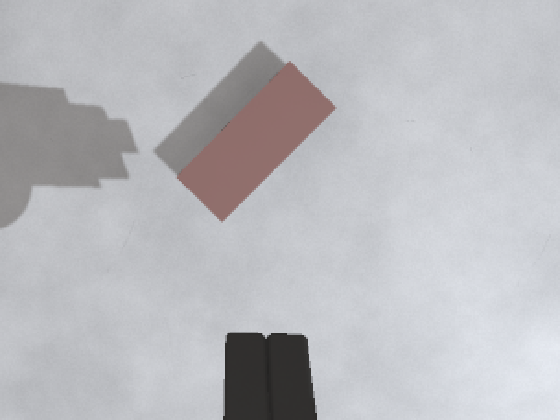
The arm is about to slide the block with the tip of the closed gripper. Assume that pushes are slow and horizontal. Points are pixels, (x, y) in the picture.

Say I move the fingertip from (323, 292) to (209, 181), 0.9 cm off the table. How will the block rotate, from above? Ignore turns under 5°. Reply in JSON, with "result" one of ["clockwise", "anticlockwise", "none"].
{"result": "clockwise"}
